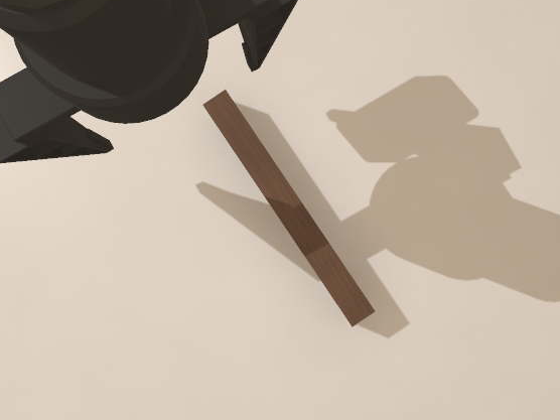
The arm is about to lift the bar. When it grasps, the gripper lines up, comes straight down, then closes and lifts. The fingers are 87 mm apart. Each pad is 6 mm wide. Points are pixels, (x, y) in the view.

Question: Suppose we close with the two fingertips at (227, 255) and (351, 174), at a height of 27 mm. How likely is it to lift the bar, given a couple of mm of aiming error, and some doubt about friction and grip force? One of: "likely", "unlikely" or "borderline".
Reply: borderline
